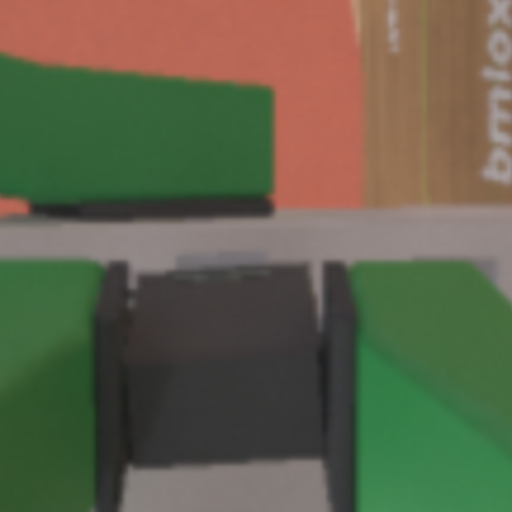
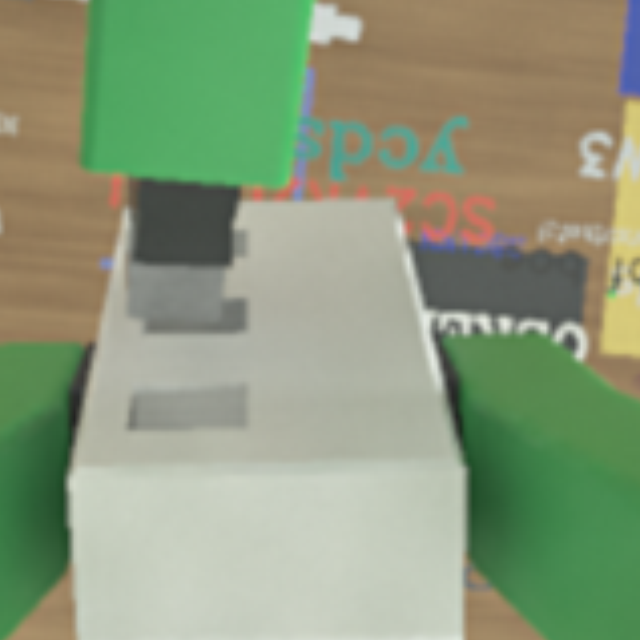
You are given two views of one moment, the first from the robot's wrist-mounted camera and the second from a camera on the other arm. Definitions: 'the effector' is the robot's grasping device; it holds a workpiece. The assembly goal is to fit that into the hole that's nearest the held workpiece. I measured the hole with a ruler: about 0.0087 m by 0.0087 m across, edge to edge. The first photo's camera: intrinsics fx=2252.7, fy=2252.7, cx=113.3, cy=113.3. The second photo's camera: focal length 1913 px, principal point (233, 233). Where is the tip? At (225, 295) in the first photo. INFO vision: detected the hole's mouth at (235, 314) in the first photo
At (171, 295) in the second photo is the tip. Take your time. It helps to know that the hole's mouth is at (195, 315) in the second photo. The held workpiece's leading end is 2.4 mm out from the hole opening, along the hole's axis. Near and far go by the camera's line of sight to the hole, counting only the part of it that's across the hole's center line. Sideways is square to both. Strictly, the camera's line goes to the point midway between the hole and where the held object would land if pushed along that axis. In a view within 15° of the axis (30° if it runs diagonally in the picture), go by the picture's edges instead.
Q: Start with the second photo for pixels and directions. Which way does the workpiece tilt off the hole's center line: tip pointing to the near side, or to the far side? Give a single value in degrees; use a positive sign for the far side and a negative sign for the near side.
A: 15
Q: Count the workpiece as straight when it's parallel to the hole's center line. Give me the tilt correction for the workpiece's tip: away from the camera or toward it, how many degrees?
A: Toward the camera, 15°
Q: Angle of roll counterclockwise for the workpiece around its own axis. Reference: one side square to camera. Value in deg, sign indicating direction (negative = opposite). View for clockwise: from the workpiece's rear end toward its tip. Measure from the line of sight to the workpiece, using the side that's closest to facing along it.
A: 5
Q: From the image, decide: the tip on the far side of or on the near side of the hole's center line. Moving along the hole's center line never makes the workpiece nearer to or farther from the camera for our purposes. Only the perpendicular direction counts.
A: Near side
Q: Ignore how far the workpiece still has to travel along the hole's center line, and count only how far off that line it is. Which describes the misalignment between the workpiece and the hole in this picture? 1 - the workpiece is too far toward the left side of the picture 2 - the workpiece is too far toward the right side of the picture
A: 1
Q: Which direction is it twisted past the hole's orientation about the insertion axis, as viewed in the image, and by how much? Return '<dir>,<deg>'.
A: counterclockwise,5
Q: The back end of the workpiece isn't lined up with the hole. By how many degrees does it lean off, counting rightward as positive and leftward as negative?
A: +6°
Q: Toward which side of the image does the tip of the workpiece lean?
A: Left
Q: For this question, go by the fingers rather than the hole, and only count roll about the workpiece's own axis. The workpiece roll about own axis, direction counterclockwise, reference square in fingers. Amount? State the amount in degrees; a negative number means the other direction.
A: 4
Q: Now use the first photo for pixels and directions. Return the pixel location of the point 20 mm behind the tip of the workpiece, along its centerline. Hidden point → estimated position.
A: (225, 352)
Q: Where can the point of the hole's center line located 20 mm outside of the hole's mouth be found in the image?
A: (304, 340)
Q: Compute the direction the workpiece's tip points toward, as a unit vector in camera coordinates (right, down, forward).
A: [0.05, -0.13, 0.99]
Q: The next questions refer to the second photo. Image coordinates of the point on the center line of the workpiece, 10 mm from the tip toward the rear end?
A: (181, 192)
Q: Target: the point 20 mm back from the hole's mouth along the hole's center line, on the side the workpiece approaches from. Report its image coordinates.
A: (187, 83)
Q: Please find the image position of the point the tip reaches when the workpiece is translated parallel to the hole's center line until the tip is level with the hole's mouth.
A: (172, 322)
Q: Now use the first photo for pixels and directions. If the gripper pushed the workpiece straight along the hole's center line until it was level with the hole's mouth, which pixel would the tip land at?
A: (218, 293)
